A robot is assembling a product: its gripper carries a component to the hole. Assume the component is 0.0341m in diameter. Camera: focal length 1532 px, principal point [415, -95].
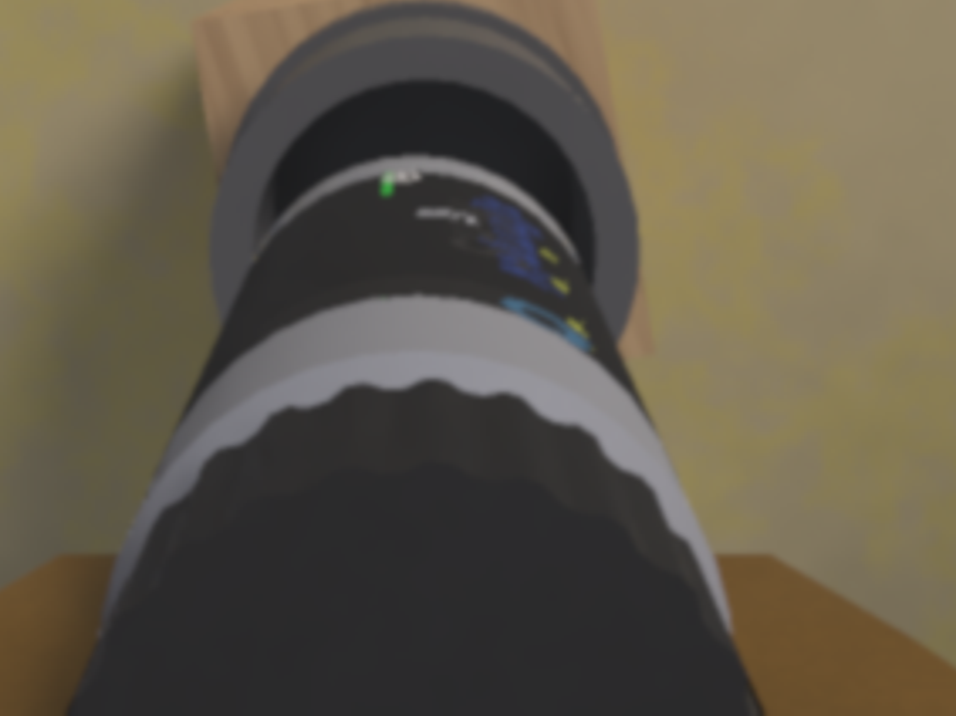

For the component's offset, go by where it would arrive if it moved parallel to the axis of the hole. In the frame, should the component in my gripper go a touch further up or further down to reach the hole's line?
up
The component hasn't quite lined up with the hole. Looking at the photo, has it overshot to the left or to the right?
It has overshot to the left.
